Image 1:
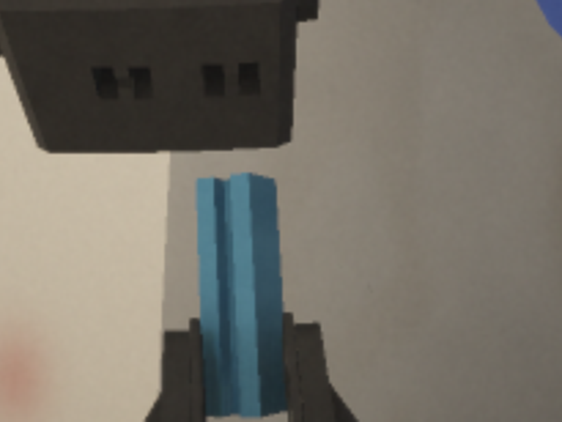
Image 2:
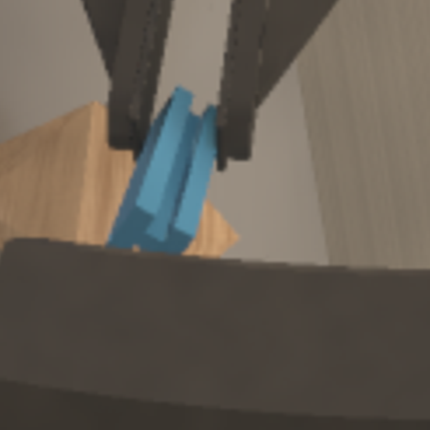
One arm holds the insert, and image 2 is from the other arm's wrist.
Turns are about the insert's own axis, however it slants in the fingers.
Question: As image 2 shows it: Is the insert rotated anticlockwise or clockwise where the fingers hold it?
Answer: clockwise
